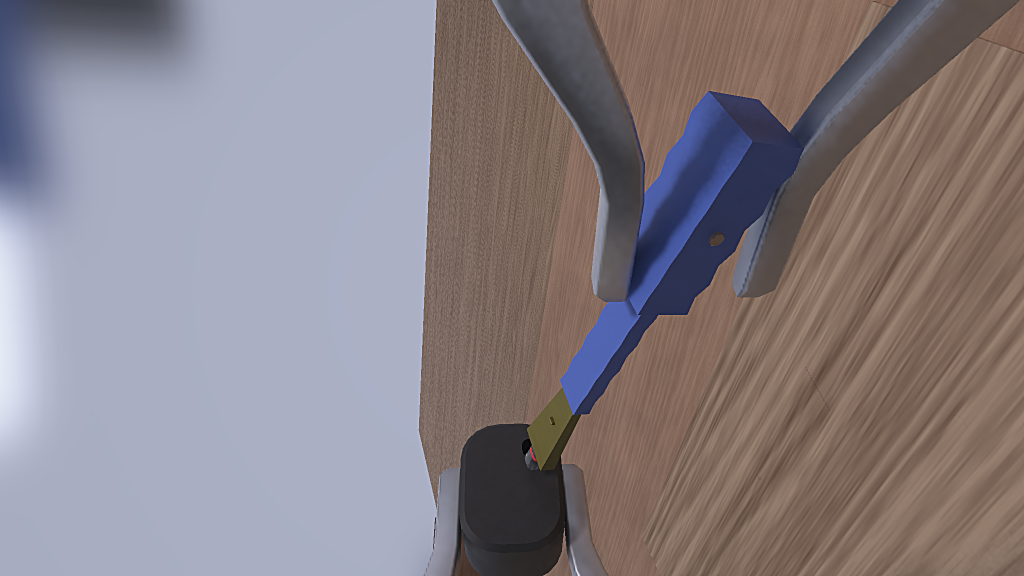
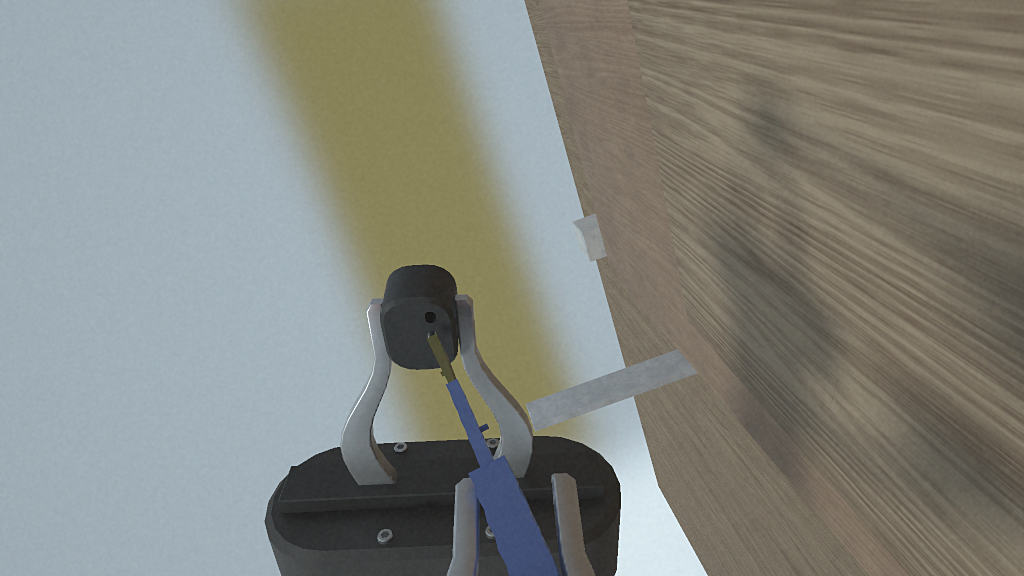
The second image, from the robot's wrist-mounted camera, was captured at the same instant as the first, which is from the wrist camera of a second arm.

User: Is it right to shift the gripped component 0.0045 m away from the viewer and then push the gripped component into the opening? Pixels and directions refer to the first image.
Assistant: Not yet. Tilt the gripped component's tail end 18.8° to the left and 2.7° toward the viewer, pivoting on its tip. Roll it 14.5° clockwise, as seen from its tail end. Then make that move, and guide it straight in.
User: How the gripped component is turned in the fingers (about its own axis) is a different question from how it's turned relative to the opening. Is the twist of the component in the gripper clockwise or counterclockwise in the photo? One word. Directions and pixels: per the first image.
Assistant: counterclockwise
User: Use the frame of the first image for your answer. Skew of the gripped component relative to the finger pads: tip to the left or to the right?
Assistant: left
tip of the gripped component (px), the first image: [531, 462]
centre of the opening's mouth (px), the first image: [529, 447]
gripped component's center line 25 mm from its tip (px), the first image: [579, 389]
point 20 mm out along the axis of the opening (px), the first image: [529, 392]
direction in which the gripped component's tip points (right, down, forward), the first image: [-0.30, 0.68, 0.67]
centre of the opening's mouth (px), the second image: [430, 317]
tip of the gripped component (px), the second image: [432, 335]
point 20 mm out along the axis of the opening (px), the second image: [424, 369]
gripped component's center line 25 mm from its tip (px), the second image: [458, 396]
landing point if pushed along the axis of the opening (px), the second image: [432, 330]
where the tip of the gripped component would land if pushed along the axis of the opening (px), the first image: [531, 468]
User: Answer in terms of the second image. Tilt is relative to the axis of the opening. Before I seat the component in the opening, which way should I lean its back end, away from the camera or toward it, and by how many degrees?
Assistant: Away from the camera, by 5.3 degrees.
